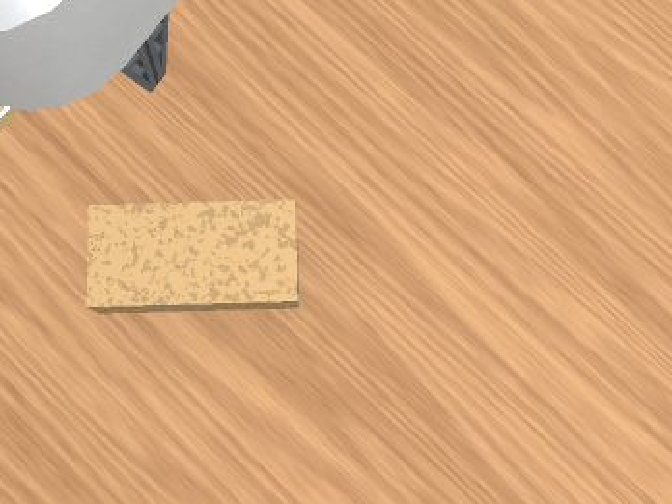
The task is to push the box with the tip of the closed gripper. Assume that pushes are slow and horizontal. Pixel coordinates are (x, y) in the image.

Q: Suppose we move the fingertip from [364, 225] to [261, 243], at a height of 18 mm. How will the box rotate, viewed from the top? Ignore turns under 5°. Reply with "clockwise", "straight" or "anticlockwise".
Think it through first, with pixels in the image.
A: In the image, it goes mostly left.
The center of mass is at [195, 257].
The push's line passes through the center of mass.
Pushing left, through the center of mass, slides it with almost no turn.
Answer: straight
